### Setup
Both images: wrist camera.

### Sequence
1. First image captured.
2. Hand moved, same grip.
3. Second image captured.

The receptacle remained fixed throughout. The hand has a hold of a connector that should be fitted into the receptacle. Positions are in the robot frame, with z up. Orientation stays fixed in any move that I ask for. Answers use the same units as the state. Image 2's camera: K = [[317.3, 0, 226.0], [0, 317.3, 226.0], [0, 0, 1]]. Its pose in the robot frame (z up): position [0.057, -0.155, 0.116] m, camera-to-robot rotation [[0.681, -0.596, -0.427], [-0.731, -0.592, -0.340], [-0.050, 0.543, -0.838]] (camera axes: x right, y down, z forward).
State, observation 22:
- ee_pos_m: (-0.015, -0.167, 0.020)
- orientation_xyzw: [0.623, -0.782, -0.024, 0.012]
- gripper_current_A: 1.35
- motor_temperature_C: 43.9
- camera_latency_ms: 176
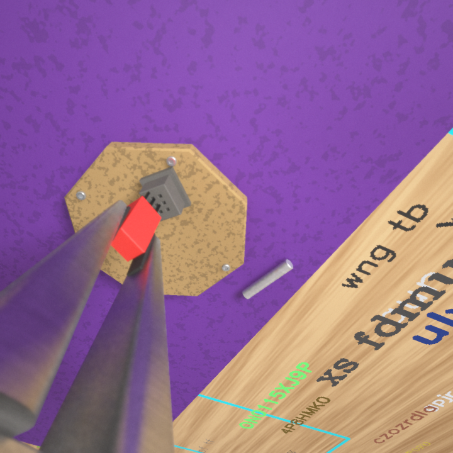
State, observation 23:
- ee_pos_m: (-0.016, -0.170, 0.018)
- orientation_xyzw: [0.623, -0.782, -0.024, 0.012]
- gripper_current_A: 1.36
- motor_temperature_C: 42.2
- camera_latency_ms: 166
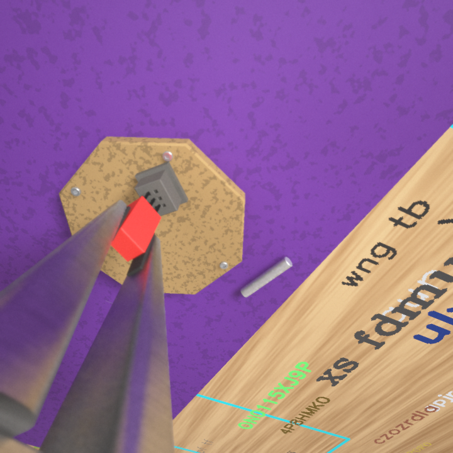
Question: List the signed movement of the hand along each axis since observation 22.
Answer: (-0.001, -0.003, -0.002)
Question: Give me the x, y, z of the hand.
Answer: (-0.016, -0.170, 0.018)
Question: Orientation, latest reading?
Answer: [0.623, -0.782, -0.024, 0.012]
